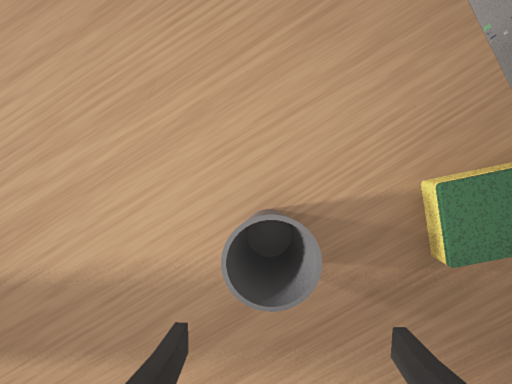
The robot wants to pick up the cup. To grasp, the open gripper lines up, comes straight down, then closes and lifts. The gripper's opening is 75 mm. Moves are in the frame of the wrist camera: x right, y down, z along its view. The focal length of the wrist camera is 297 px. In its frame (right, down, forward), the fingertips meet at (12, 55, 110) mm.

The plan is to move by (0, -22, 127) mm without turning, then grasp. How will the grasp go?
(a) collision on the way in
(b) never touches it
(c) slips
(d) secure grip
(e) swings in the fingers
d

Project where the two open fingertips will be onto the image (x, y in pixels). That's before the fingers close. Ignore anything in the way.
(224, 232) and (319, 233)
